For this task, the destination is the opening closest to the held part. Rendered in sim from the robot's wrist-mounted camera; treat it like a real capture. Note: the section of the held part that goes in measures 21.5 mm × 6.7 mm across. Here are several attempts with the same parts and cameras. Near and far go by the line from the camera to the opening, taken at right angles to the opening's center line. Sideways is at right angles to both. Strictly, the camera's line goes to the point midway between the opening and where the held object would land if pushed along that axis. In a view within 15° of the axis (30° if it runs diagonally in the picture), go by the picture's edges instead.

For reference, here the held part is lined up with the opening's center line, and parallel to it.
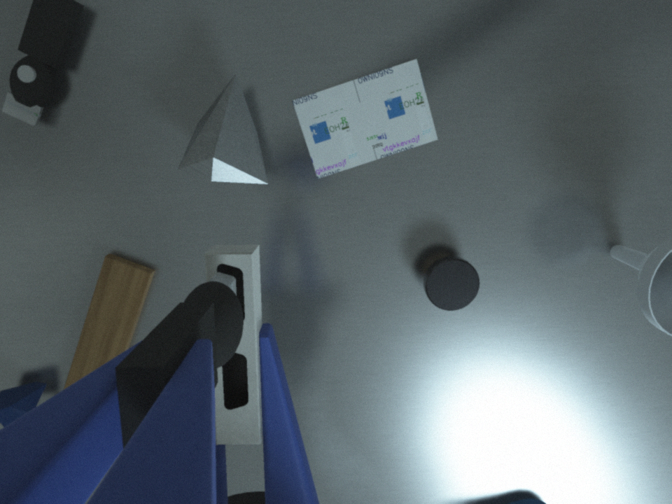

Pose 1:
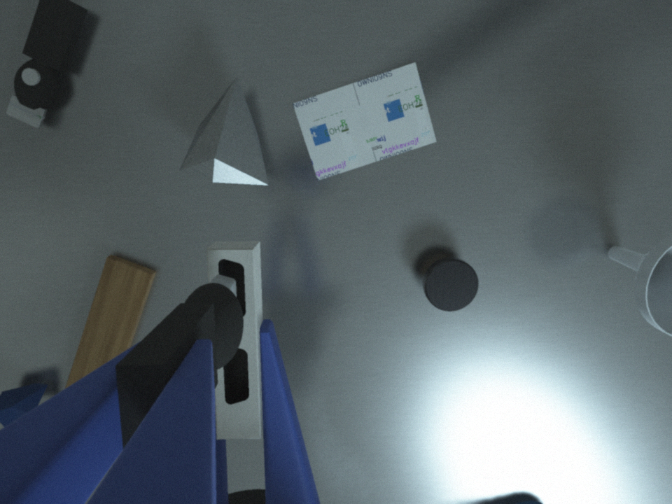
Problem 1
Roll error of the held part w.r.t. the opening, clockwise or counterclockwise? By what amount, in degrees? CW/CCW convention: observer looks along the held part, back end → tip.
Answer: 0 deg
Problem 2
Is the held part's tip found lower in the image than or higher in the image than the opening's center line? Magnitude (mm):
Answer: Lower, 2.1 mm
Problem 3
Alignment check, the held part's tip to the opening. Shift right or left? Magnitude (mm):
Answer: Left, 0.1 mm
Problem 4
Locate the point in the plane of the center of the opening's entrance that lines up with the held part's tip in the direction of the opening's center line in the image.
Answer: [232, 296]
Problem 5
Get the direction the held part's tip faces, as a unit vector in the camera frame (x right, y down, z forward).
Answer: [-0.02, -0.18, 0.98]

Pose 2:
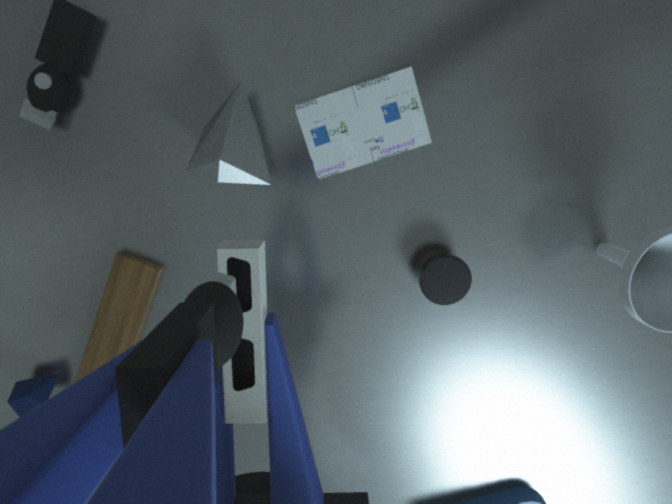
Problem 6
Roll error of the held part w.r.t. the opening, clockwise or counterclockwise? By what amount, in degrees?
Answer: 0 deg
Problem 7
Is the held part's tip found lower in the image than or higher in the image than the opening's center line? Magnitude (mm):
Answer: Higher, 1.2 mm
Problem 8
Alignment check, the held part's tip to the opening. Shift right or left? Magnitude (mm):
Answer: 0.0 mm
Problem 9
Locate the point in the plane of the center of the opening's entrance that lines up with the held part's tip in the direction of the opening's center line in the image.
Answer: [239, 283]
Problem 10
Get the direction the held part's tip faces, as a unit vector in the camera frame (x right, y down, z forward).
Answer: [-0.02, -0.19, 0.98]

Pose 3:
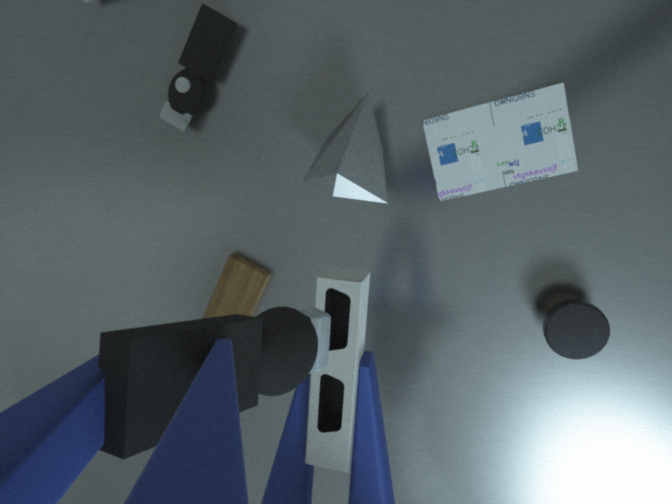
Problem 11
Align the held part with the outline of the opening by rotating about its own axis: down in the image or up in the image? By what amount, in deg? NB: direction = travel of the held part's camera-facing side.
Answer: Down, 4 deg
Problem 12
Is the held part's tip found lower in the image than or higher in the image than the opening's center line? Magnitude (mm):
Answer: Lower, 2.3 mm
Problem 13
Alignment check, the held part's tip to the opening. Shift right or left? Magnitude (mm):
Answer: Right, 2.0 mm
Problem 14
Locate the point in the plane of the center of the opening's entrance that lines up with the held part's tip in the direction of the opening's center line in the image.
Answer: [331, 326]
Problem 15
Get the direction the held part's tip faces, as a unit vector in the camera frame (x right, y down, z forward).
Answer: [0.48, 0.02, 0.87]

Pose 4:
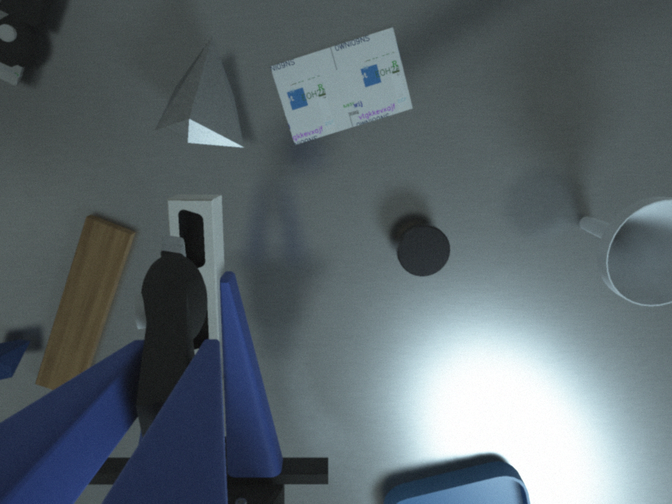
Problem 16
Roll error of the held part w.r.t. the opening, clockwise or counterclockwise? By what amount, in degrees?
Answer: Counterclockwise, 1 deg
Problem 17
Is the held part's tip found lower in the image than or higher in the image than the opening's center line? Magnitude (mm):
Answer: Lower, 2.3 mm
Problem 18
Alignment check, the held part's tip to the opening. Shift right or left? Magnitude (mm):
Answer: Left, 0.8 mm
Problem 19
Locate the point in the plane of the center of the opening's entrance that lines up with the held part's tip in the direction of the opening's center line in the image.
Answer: [194, 246]
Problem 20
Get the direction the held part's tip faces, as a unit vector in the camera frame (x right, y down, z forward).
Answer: [-0.26, -0.44, 0.86]

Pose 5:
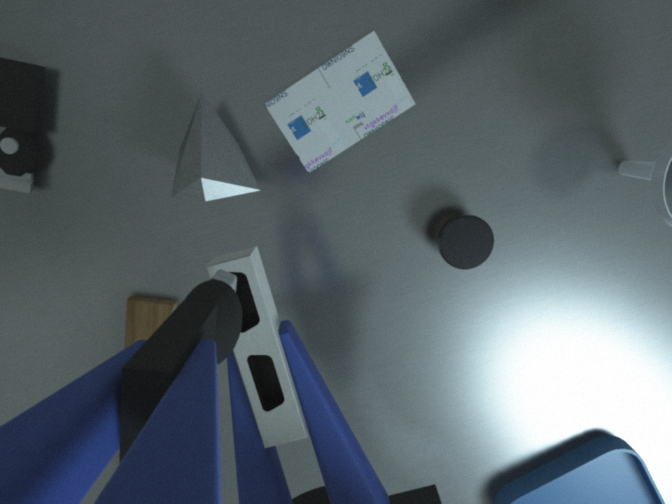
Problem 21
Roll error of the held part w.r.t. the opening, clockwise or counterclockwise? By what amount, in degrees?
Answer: Clockwise, 22 deg
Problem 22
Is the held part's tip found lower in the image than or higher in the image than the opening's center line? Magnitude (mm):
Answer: Higher, 3.4 mm
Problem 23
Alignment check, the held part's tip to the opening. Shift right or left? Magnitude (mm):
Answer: Right, 3.8 mm
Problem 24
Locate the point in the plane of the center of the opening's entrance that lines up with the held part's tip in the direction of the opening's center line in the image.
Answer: [230, 292]
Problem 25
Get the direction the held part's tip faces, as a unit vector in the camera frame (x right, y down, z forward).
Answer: [-0.02, -0.21, 0.98]

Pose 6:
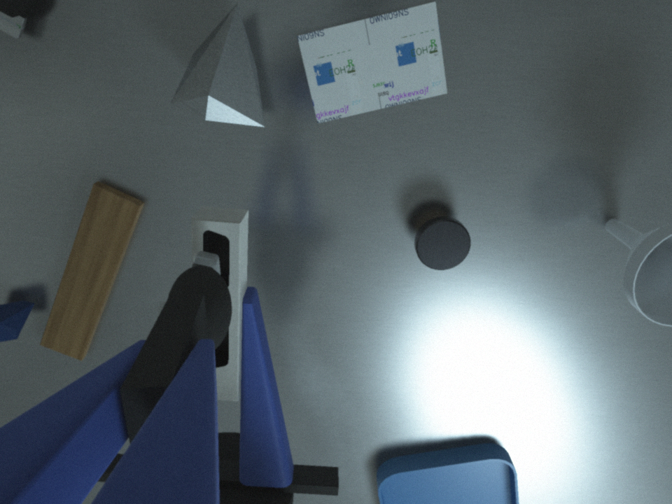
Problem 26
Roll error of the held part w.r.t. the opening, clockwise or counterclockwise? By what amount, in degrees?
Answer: Counterclockwise, 5 deg
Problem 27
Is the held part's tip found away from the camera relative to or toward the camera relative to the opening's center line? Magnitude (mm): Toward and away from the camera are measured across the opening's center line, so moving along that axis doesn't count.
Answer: Away, 2.5 mm
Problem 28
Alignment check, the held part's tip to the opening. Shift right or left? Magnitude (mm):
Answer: Left, 1.4 mm
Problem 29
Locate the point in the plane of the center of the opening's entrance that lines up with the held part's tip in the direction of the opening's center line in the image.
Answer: [216, 269]
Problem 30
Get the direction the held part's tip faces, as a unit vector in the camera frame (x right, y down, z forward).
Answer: [-0.10, -0.33, 0.94]

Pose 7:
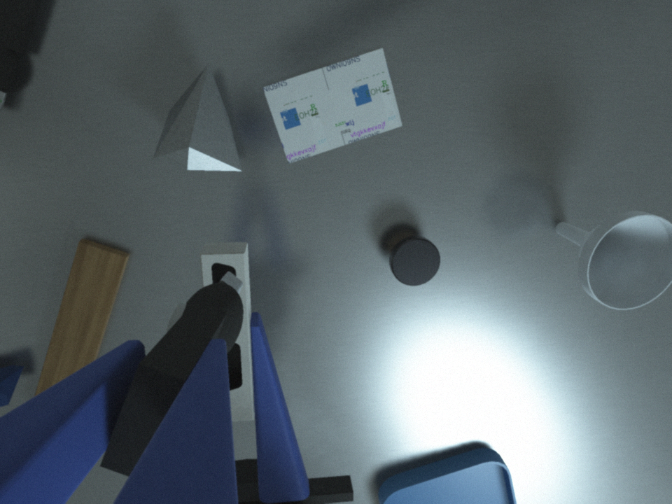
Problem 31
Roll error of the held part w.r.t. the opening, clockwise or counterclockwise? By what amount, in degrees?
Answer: Clockwise, 24 deg
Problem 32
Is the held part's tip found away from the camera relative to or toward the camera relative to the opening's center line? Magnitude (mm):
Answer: Toward, 5.6 mm
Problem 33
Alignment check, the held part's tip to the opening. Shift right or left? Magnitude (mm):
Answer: Left, 1.3 mm
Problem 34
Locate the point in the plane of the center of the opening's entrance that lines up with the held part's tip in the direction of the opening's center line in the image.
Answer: [232, 279]
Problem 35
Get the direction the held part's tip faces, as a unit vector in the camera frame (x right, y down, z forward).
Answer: [-0.02, -0.19, 0.98]
